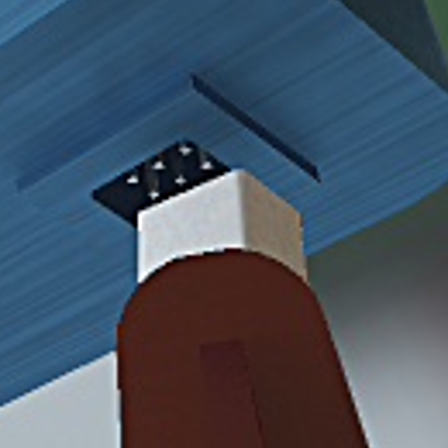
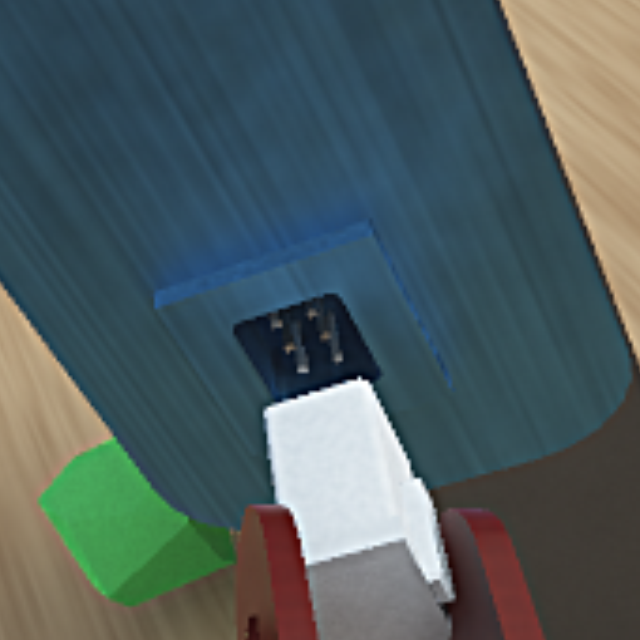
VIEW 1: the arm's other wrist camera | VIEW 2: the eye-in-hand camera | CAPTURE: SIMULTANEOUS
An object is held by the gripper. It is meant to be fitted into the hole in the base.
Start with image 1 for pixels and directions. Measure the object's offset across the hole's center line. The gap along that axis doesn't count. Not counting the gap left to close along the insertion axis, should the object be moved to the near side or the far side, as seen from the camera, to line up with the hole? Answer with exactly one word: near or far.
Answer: far
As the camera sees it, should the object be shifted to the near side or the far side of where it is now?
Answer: the far side
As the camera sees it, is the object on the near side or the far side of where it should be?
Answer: the near side
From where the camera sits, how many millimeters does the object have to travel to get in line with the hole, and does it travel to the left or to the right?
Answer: 3.9 mm, to the left
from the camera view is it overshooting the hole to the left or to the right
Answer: to the right
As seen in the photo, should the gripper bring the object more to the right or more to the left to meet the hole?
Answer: It should bring it more to the left.
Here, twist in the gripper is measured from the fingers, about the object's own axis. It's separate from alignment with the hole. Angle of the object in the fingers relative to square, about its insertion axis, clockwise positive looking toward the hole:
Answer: -27.7°
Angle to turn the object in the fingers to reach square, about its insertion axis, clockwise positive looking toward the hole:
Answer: +27.7°
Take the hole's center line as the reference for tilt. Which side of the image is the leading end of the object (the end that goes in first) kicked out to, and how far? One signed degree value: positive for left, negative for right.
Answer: -4.5°
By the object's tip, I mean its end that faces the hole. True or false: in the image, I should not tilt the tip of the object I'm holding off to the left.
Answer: False
